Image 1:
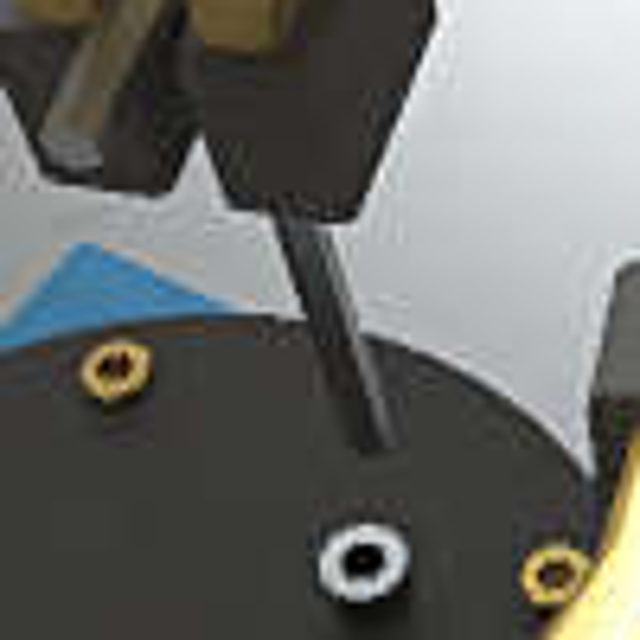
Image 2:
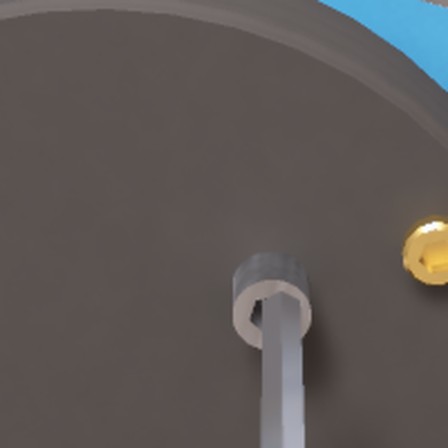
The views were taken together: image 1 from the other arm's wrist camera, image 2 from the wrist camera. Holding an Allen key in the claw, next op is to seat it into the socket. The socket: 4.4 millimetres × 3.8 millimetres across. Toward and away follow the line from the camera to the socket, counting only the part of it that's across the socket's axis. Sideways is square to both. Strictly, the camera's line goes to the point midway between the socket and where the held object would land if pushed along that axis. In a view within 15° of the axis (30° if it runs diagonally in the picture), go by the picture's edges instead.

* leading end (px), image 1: [371, 442]
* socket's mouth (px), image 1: [363, 561]
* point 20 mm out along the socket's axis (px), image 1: [317, 436]
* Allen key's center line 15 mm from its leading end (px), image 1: [337, 337]
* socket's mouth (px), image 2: [271, 315]
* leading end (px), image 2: [281, 309]
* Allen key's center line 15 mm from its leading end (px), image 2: [282, 392]
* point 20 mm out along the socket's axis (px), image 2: [274, 425]
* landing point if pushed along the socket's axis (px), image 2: [279, 256]
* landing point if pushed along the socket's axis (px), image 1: [392, 505]
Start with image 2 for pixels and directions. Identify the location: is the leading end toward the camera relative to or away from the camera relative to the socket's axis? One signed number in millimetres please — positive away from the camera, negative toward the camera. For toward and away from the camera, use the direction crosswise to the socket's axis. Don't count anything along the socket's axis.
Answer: -6.1
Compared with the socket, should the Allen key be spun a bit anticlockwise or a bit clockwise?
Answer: clockwise
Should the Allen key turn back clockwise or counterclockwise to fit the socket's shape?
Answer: clockwise
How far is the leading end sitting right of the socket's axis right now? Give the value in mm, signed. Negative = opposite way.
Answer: +0.9
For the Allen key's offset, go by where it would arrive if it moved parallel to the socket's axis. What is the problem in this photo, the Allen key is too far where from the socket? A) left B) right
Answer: B
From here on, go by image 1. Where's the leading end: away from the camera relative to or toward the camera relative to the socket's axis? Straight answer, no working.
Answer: away
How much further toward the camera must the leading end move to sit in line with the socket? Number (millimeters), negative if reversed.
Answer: +4.7
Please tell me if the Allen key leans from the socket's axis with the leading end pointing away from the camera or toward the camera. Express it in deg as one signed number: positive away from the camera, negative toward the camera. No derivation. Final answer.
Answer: -1
